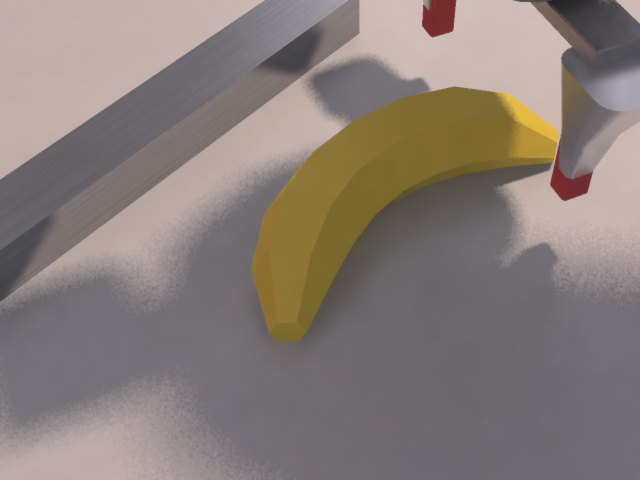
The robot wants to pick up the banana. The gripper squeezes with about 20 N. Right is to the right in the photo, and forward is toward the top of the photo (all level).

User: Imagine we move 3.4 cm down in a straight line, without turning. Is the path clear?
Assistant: No
